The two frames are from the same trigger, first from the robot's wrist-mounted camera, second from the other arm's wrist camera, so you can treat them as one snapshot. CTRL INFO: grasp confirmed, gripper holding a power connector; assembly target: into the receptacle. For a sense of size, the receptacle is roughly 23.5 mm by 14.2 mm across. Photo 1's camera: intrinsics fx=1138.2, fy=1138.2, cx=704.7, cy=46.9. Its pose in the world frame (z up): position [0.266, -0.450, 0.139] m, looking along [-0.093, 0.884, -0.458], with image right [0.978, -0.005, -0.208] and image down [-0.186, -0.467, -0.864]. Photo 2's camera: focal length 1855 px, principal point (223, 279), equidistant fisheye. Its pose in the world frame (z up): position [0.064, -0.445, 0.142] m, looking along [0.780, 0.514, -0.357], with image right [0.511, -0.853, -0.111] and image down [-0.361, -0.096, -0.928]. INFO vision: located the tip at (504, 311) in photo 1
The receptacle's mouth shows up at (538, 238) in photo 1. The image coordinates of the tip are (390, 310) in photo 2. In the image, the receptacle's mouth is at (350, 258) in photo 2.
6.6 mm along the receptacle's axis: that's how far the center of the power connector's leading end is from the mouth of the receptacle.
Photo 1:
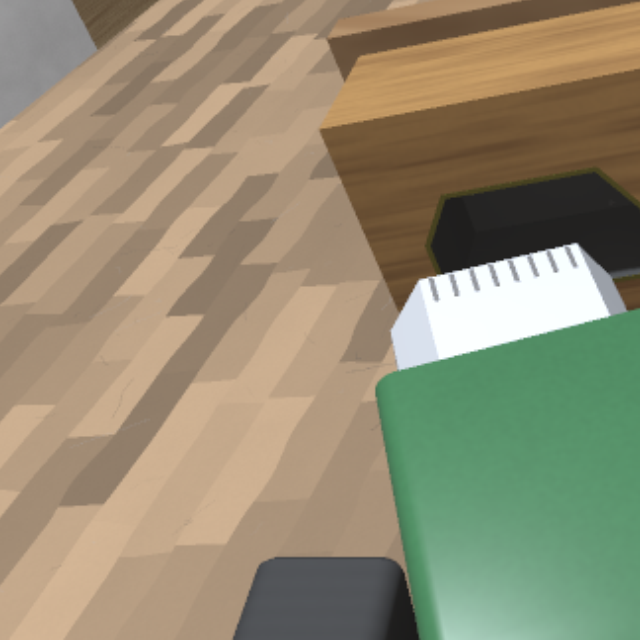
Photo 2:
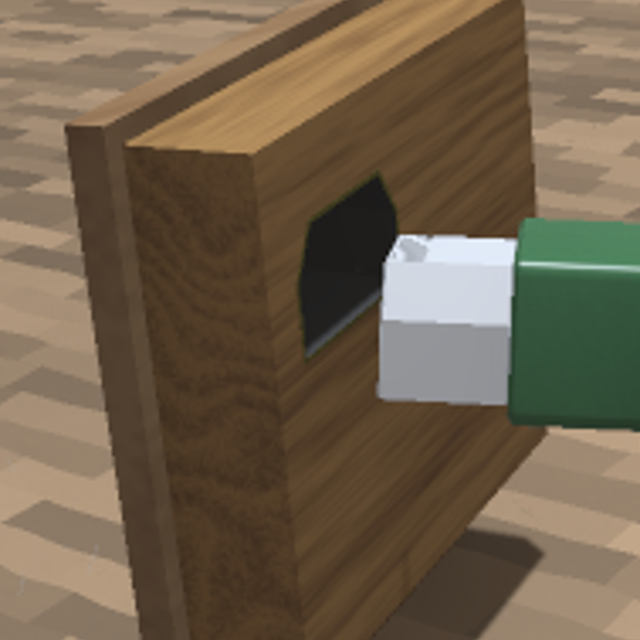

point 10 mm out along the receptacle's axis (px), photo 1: (525, 299)
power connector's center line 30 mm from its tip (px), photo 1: (583, 540)
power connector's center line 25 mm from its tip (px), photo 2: (619, 320)
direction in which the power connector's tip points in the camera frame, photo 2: [-0.98, -0.05, 0.18]
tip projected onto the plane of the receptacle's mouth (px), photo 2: (337, 303)
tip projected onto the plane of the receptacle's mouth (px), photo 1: (513, 271)

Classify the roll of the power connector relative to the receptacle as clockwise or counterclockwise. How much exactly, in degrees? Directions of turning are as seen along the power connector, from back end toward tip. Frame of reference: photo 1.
clockwise, 12 deg

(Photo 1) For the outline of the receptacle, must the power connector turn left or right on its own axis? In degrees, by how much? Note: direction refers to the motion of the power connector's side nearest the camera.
left, 12 deg

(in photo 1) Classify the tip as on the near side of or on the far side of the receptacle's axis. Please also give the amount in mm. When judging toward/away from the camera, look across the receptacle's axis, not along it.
far side, 5.2 mm

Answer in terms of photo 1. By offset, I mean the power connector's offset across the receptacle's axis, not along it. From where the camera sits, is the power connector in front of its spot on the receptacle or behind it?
behind

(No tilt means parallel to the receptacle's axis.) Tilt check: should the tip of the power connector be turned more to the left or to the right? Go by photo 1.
right

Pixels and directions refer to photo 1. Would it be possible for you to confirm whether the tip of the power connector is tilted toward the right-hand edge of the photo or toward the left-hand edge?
It is tilted toward the left-hand edge.
